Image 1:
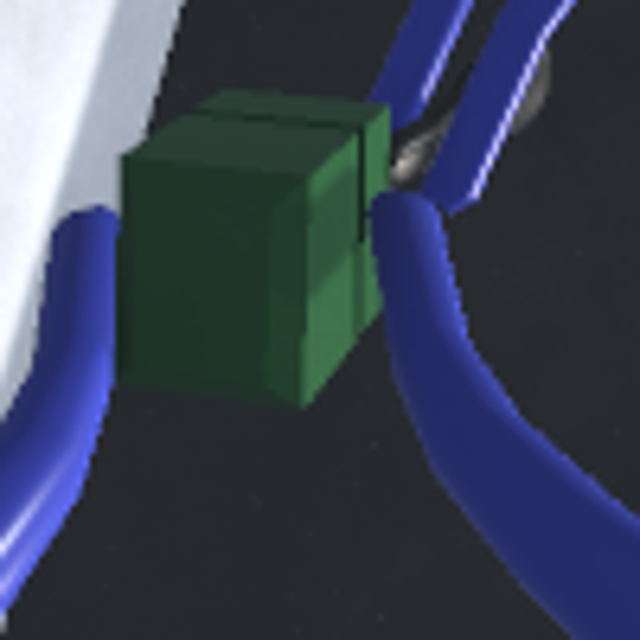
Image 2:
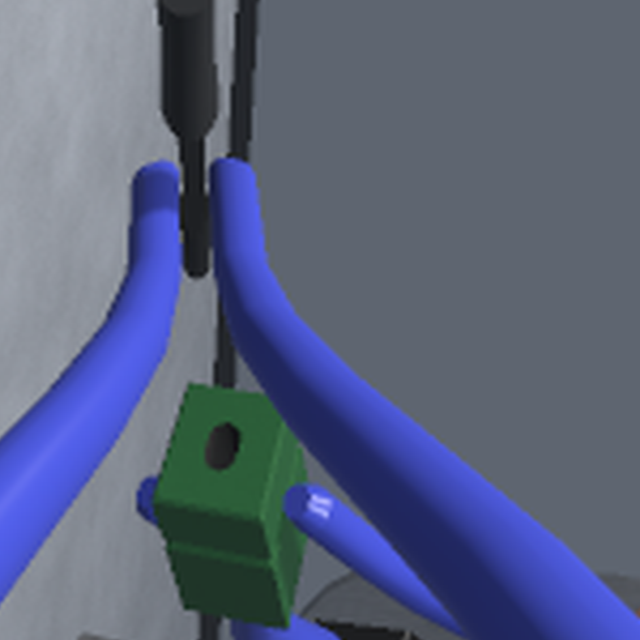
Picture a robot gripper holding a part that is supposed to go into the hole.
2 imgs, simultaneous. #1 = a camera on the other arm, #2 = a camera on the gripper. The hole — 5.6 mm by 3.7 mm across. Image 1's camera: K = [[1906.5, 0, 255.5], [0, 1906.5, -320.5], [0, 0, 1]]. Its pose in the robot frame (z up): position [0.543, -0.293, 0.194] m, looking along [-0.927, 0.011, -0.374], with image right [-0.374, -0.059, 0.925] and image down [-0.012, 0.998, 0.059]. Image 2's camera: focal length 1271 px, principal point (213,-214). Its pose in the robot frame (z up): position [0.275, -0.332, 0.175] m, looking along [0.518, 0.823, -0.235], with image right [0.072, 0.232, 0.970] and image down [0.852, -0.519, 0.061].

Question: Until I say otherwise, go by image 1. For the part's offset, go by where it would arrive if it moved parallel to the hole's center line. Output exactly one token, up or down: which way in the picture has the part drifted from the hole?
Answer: down

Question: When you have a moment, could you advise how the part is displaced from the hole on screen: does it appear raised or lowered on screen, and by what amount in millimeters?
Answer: Lowered, 3.8 mm
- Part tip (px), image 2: (197,267)
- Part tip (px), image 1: (383,165)
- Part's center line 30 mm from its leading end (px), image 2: (188,55)
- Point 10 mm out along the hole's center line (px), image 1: (339,162)
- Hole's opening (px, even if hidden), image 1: (304,193)
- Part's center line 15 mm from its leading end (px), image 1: (441,131)
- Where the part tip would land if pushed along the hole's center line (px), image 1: (305,245)
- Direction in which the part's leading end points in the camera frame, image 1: [-0.42, -0.02, -0.91]
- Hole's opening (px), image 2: (222,446)
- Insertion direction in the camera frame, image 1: [-0.29, -0.01, -0.96]

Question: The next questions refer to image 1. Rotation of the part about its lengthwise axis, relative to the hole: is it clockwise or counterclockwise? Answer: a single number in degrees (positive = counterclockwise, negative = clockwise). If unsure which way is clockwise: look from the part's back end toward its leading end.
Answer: 18
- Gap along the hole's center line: 25.1 mm

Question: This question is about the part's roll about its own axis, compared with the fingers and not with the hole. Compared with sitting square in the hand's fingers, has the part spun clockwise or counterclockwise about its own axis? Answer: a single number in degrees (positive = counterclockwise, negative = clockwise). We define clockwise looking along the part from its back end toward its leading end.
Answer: 0

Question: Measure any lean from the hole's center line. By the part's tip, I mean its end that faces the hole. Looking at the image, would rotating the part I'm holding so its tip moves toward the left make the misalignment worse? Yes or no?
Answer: Yes

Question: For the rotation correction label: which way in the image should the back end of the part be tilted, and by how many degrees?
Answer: Left, 8°
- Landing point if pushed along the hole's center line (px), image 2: (232,415)

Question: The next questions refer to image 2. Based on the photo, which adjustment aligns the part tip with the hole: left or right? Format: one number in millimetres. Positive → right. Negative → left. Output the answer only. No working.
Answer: -1.9

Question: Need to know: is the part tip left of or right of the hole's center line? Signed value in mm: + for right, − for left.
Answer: 1.9
